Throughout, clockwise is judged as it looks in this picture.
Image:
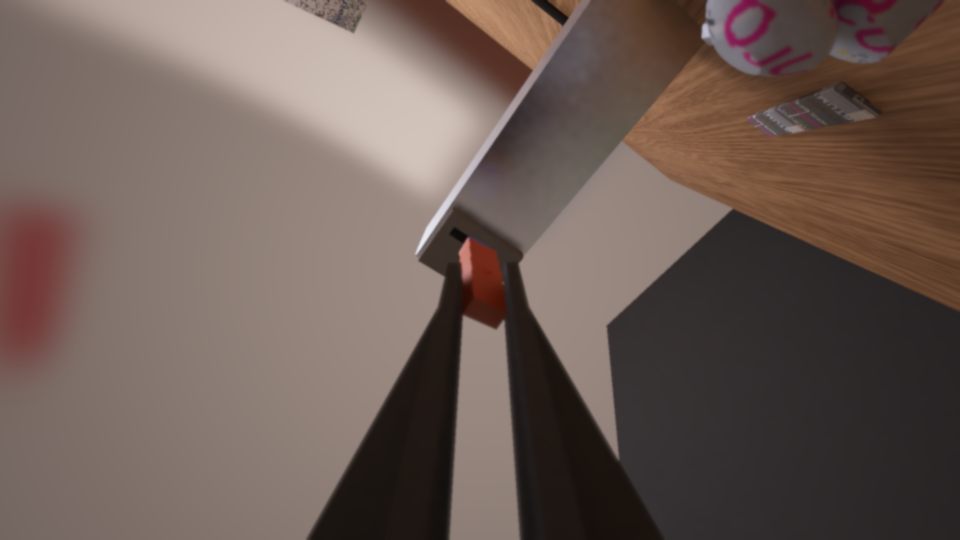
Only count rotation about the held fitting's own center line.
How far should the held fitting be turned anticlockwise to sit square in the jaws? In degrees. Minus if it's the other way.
+31
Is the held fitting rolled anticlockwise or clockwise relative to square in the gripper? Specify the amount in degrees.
clockwise, 31°
